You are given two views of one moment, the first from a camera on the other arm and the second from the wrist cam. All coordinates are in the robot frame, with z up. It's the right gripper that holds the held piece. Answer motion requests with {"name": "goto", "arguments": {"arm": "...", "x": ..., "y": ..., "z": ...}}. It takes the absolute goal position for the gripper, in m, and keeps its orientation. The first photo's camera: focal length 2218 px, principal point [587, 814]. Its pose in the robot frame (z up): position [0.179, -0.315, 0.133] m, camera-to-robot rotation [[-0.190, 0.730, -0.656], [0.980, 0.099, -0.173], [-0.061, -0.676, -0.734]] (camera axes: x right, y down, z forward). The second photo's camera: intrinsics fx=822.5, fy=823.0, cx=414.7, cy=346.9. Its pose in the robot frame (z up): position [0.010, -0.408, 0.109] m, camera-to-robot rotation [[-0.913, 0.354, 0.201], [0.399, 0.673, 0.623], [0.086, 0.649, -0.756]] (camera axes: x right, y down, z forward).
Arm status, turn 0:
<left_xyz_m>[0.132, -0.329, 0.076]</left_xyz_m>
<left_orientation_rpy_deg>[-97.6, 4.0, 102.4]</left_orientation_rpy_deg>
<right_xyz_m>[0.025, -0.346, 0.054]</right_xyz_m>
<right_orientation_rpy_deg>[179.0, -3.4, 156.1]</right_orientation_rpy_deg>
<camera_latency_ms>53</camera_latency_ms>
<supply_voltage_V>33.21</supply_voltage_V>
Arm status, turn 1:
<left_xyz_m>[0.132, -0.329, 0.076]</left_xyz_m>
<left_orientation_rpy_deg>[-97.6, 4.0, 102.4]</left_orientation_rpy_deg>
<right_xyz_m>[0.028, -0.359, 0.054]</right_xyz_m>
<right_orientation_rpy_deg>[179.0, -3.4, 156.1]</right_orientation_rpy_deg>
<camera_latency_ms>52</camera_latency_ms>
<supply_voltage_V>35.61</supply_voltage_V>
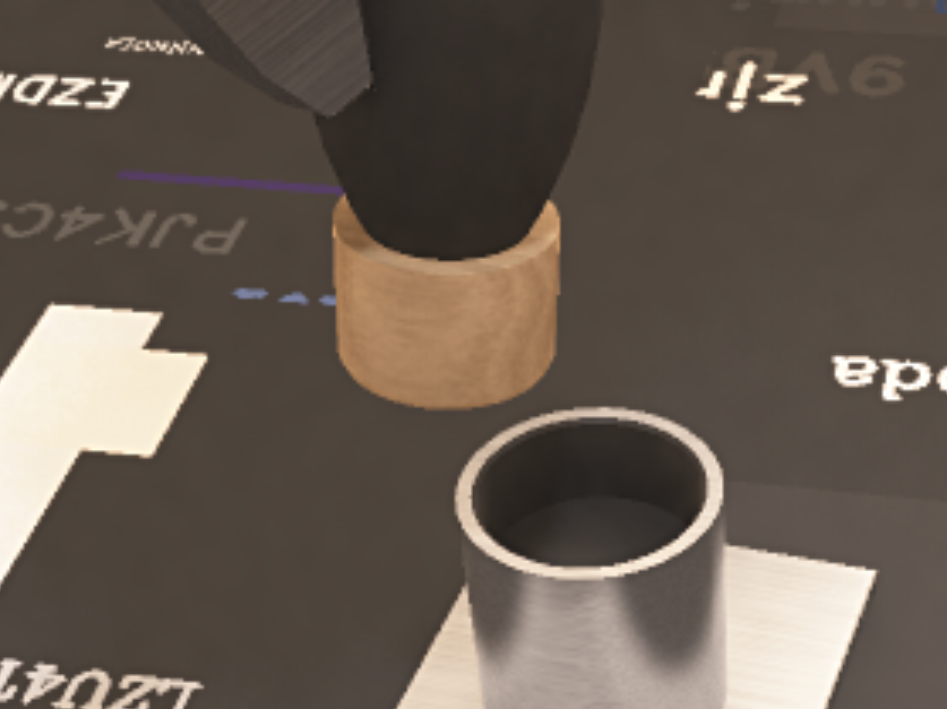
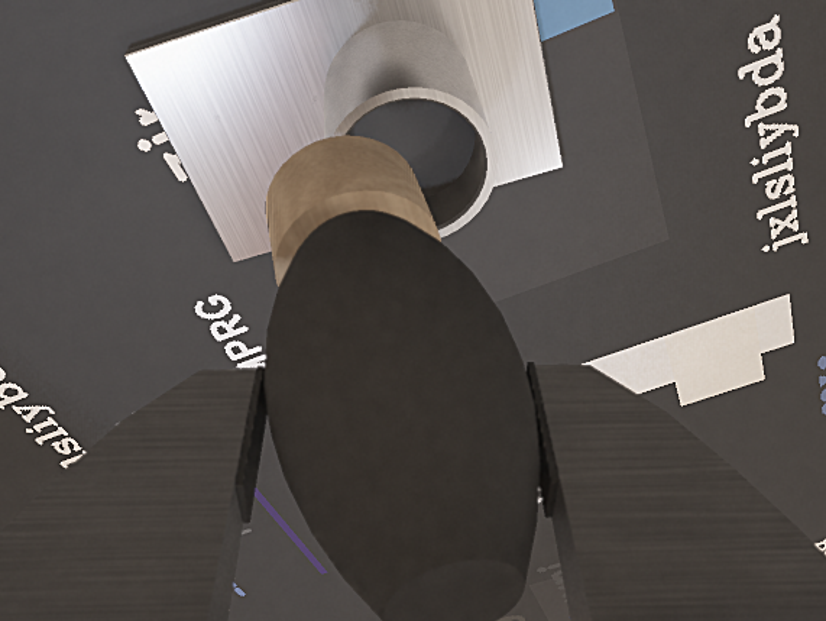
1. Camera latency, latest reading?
52 ms

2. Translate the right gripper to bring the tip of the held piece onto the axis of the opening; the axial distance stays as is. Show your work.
Now at [0.028, -0.359, 0.054]
Move by [-0.006, 0.010, 0.000]
x: 0.028 - 0.006 = 0.022
y: -0.359 + 0.010 = -0.349
z: 0.054 + 0.000 = 0.054
Answer: {"name": "goto", "arguments": {"arm": "right", "x": 0.022, "y": -0.349, "z": 0.054}}
